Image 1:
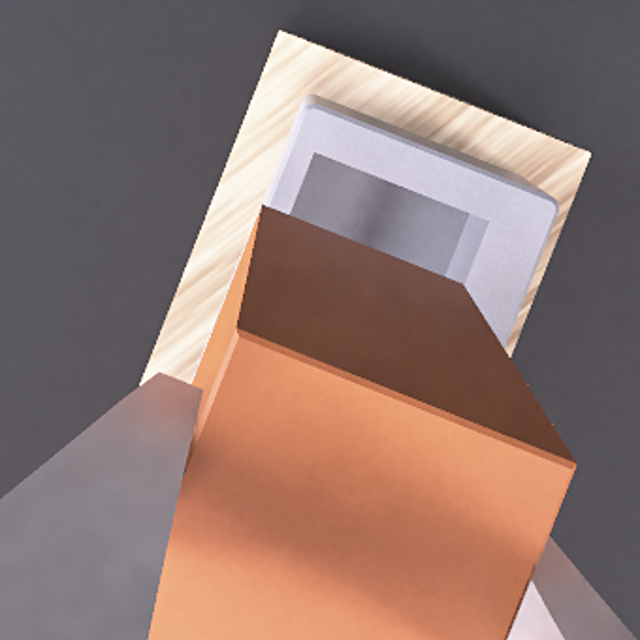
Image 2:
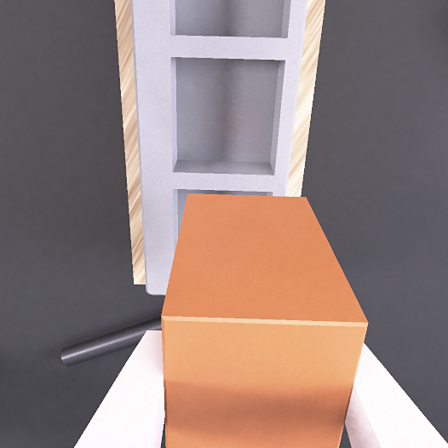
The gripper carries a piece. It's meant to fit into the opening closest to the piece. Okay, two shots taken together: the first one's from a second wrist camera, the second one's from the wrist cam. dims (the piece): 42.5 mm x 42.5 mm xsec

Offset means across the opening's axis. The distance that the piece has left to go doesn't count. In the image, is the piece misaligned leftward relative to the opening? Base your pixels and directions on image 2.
No

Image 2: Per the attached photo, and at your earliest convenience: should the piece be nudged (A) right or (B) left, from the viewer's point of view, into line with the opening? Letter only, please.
B

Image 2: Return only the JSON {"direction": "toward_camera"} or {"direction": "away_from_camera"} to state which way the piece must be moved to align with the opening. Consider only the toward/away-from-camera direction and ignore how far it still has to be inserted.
{"direction": "away_from_camera"}

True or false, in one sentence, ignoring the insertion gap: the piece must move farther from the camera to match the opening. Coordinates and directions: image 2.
True, it must move farther from the camera.
